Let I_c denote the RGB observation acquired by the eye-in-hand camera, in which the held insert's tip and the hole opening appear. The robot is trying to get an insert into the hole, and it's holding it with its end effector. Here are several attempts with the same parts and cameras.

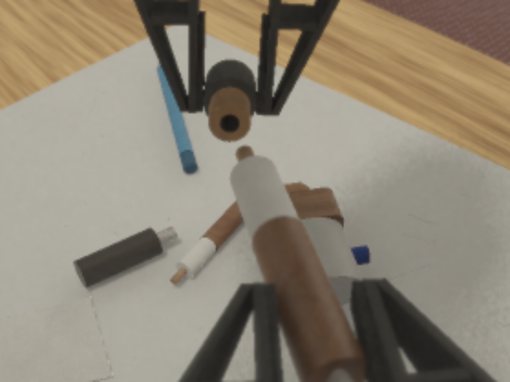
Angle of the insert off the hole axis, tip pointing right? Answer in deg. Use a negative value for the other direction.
-12

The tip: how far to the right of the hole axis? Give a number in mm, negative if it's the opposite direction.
2.7

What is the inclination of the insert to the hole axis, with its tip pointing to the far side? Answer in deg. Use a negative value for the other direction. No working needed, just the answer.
-6

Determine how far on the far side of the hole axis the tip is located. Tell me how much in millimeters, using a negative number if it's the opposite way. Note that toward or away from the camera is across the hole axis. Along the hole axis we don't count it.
3.7

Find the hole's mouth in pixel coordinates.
(229, 123)

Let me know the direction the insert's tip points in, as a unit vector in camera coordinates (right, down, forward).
[-0.20, -0.47, 0.86]

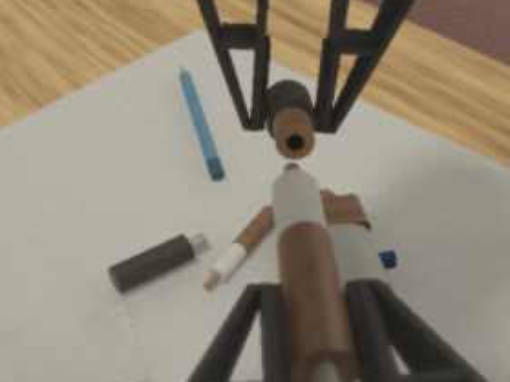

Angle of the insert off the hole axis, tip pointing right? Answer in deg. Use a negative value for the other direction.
0

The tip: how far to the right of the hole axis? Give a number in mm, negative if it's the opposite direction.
-1.7

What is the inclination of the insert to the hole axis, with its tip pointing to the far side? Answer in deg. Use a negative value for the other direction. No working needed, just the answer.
0

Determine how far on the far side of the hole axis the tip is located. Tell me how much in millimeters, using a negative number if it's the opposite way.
0.8

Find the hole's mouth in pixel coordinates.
(295, 142)

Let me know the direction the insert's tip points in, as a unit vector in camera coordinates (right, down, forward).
[0.00, -0.38, 0.93]

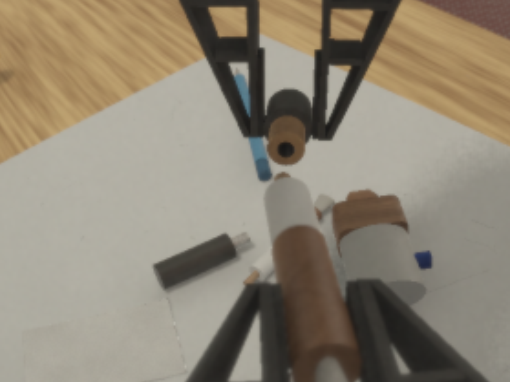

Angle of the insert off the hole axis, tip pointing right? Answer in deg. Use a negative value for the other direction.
-8

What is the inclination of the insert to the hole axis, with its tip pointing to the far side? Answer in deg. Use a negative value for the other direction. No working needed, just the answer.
4

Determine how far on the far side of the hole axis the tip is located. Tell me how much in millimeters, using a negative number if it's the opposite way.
-1.7

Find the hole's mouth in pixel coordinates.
(285, 149)

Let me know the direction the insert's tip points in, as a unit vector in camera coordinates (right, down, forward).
[-0.03, -0.33, 0.94]

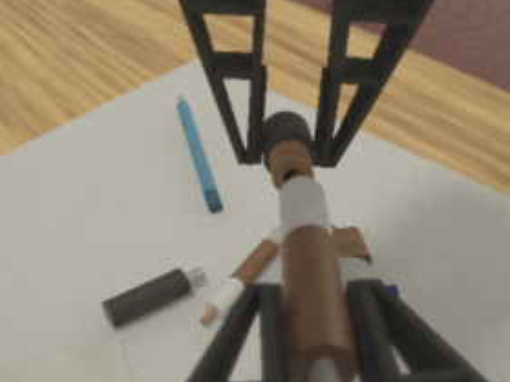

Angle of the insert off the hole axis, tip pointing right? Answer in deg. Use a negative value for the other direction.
2

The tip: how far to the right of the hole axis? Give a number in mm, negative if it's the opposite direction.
1.2

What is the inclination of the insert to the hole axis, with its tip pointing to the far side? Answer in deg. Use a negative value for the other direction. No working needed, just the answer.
1

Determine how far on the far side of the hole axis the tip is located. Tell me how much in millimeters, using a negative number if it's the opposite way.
0.3

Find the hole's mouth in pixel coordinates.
(293, 177)

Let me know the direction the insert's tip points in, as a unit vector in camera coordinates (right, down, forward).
[0.04, -0.33, 0.94]

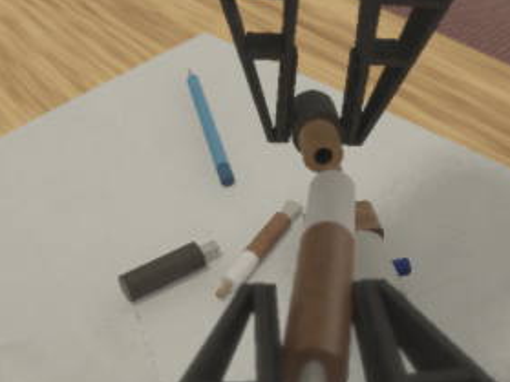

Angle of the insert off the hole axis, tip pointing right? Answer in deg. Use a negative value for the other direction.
10

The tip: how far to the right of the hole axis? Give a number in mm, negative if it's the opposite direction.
1.3

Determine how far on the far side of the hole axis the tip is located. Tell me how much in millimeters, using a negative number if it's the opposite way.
0.9

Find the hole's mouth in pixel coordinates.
(323, 156)

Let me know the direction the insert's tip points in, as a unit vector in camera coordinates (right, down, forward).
[0.18, -0.37, 0.91]

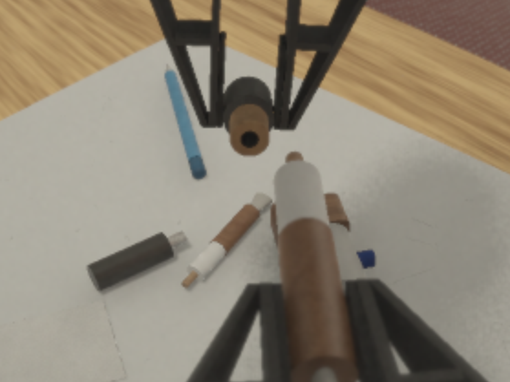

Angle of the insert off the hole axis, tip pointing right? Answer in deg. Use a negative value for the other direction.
1

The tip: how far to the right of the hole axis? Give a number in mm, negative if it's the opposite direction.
8.5

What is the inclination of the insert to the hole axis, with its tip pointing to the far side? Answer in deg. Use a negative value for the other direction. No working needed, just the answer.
-3

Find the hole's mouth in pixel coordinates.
(249, 139)

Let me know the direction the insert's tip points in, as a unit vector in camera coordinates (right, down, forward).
[0.01, -0.43, 0.90]

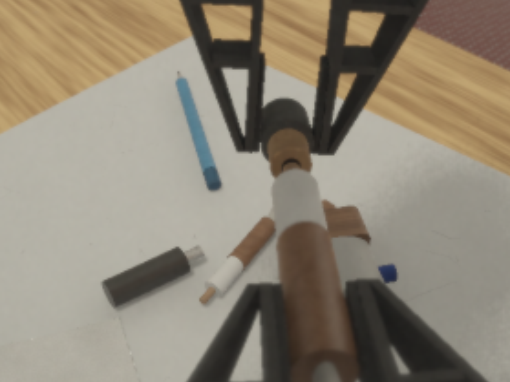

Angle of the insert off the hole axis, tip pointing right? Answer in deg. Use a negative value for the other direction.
0

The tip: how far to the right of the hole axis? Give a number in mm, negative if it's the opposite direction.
0.0

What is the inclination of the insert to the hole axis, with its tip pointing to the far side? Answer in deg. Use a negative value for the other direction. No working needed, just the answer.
0

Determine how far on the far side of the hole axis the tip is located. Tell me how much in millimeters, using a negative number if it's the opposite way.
0.0

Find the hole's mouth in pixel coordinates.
(291, 167)

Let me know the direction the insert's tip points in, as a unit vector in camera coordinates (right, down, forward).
[0.00, -0.38, 0.93]

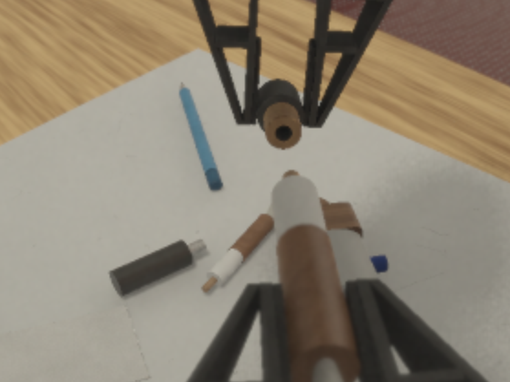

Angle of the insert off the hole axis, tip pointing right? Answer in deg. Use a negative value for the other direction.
0

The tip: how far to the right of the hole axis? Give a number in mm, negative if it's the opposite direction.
-0.1

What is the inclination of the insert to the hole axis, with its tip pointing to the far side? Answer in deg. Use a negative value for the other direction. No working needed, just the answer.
0

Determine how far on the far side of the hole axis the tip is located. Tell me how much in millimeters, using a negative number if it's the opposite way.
0.0

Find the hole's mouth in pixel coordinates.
(283, 133)

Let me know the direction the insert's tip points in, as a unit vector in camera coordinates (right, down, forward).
[0.00, -0.34, 0.94]
